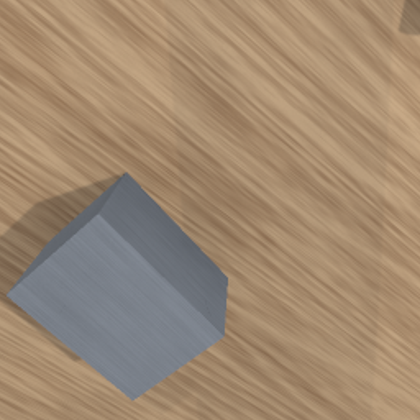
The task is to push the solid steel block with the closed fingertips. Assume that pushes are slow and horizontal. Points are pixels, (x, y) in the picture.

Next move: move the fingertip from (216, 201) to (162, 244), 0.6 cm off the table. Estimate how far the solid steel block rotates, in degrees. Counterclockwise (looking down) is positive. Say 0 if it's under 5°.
0
